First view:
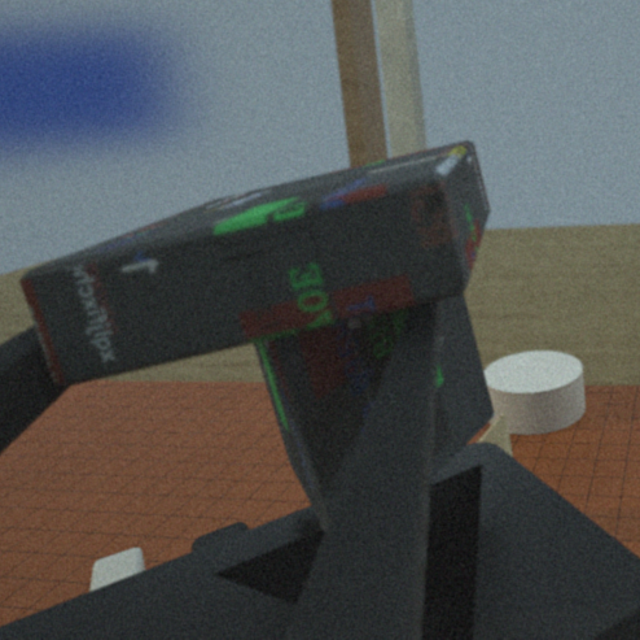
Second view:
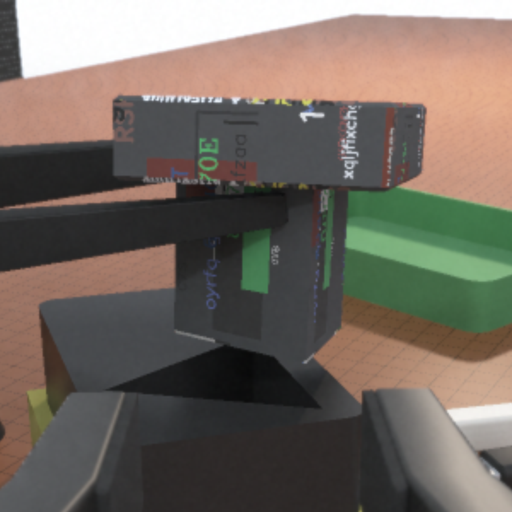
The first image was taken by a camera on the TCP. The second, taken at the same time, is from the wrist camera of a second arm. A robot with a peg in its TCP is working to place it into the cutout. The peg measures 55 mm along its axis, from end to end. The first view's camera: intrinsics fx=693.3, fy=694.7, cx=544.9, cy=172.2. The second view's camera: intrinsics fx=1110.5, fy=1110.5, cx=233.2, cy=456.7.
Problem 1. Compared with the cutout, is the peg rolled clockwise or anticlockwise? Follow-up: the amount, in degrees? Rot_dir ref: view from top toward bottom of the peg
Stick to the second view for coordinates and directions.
Clockwise, 32 deg
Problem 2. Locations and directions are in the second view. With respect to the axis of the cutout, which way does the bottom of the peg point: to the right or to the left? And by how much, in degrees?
Left, 2 deg
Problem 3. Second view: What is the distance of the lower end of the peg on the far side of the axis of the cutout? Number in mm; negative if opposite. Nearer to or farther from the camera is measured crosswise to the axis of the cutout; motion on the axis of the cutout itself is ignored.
+0.5
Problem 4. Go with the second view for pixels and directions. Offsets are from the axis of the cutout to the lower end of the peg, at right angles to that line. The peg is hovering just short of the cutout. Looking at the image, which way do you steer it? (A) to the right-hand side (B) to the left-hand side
B
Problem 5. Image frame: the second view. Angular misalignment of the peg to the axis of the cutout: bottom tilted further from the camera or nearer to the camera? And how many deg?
Nearer, 8 deg
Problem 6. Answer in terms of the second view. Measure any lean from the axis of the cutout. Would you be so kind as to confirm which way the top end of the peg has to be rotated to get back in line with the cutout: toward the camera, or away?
Toward
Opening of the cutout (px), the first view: [390, 554]
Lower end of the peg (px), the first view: [379, 473]
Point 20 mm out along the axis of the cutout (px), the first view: [378, 445]
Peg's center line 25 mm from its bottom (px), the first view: [343, 349]
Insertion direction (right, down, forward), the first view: [0.08, 0.99, 0.13]
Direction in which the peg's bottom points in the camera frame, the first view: [0.23, 0.96, 0.13]
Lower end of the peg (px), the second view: [273, 340]
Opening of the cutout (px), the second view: [226, 375]
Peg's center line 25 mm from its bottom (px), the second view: [277, 235]
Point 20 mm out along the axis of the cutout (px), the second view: [225, 296]
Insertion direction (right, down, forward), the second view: [0.01, 0.90, 0.44]
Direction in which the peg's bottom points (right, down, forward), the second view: [-0.03, 0.95, 0.30]
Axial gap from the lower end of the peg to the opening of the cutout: 8.8 mm
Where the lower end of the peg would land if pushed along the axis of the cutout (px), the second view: [273, 374]
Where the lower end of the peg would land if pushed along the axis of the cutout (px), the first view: [384, 517]
